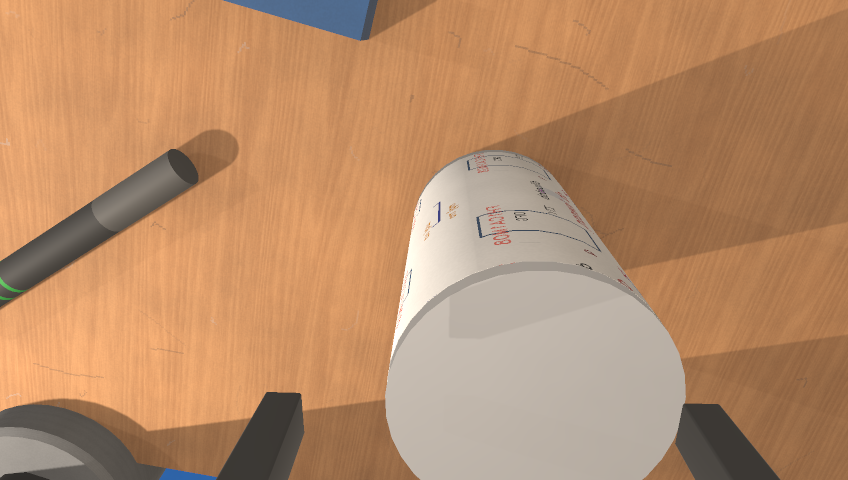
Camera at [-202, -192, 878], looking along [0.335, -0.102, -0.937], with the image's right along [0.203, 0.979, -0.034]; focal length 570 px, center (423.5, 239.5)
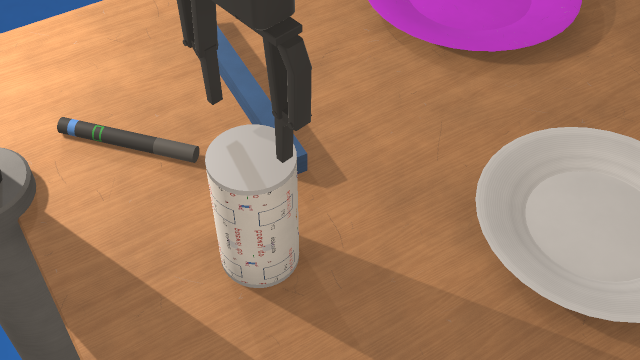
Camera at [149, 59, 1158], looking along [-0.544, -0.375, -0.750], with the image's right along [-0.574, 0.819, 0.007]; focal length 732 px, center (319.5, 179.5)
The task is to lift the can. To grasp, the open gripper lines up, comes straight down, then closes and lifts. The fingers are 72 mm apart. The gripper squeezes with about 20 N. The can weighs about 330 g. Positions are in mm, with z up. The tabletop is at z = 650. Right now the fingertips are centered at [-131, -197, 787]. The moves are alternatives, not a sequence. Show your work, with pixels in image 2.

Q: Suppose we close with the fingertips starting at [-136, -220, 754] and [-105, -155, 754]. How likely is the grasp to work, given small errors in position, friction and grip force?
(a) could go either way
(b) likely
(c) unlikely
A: Open fingertips: [231, 142] and [274, 206]
Their height above the table: 104 mm
Way in: clear.
The fingers overlap it by 18 mm from their tips.
Width at the pads: 65 mm
Once gripped, the pads press on it head-on.
Weight: about 330 g
Center of mass: [256, 209], 0 mm horizontally from the middle of where it's gripped
The pads can hold that.
Answer: b

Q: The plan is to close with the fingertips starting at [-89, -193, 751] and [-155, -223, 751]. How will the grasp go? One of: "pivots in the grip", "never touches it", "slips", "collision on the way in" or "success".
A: Open fingertips: [219, 198] and [244, 129]
Their height above the table: 101 mm
Way in: a finger hits the can at [221, 185].
Answer: collision on the way in

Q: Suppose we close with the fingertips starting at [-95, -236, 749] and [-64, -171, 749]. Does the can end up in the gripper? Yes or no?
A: Open fingertips: [181, 170] and [220, 237]
Their height above the table: 99 mm
Way in: clear.
Between the pads: nothing. They close 6 mm to the side of it.
Answer: No

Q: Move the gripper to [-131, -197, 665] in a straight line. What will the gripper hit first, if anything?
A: Path of the gripper's tip: [248, 127] to [258, 231]
Height above the table: 137 mm to 15 mm
After 16 mm, a finger hits the can at [283, 178].
Answer: The can

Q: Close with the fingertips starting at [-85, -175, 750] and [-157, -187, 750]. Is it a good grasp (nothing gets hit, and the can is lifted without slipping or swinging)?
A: Open fingertips: [235, 213] and [282, 148]
Their height above the table: 100 mm
Way in: clear.
The fingers overlap it by 22 mm from their tips.
Width at the pads: 65 mm
Once gripped, the pads press on it head-on.
Weight: about 330 g
Center of mass: [256, 209], 6 mm horizontally from the middle of where it's gripped
The pads can hold that.
Answer: Yes.

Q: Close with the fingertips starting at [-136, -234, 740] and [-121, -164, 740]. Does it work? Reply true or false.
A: Open fingertips: [219, 147] and [279, 199]
Their height above the table: 90 mm
Way in: a finger hits the can at [272, 173].
Answer: false

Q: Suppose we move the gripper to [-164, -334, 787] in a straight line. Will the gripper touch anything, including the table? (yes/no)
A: Path of the gripper's tip: [248, 127] to [141, 35]
Height above the table: 137 mm to 137 mm
Nothing is in the way.
Answer: no

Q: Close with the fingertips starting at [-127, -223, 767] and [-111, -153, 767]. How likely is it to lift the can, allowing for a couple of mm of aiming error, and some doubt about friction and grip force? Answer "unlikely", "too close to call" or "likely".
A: Open fingertips: [219, 136] and [281, 189]
Their height above the table: 117 mm
Way in: clear.
The fingers overlap it by 5 mm from their tips.
Width at the pads: 65 mm
Once gripped, the pads press on it head-on.
Weight: about 330 g
Center of mass: [256, 209], 2 mm horizontally from the middle of where it's gripped
The pads can hold that.
Answer: likely
